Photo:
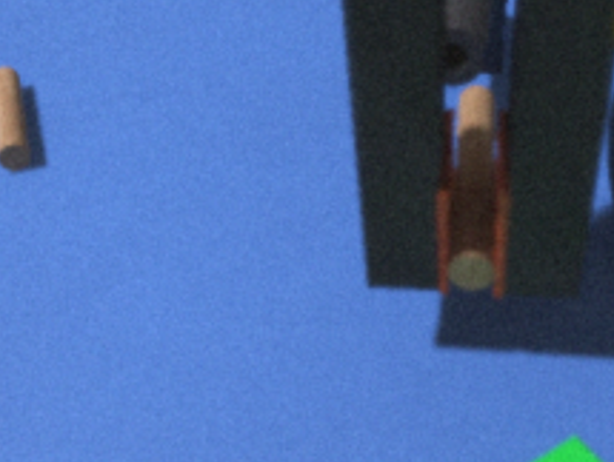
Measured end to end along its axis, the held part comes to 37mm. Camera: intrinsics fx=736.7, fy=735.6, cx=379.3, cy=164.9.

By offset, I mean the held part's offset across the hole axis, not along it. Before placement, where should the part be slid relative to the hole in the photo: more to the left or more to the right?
It should be slid more to the left.

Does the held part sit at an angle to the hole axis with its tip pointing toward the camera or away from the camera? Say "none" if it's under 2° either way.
Toward

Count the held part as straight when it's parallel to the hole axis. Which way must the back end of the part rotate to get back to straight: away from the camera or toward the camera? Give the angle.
Toward the camera, 4°

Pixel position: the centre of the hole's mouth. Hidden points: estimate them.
(452,58)

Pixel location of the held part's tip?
(477,100)

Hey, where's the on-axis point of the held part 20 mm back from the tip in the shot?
(474,180)

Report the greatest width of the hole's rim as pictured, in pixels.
33

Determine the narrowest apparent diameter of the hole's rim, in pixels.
30

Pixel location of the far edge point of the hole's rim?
(450,72)

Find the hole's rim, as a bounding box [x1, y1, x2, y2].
[436, 42, 468, 72]

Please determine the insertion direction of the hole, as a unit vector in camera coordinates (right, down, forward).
[0.17, -0.55, 0.82]

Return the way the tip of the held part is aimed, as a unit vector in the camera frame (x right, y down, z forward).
[0.12, -0.61, 0.79]

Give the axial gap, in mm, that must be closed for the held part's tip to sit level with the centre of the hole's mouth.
14 mm

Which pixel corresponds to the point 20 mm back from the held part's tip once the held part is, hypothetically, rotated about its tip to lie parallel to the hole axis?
(467,172)

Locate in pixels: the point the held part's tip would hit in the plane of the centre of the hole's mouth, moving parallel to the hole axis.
(482,60)
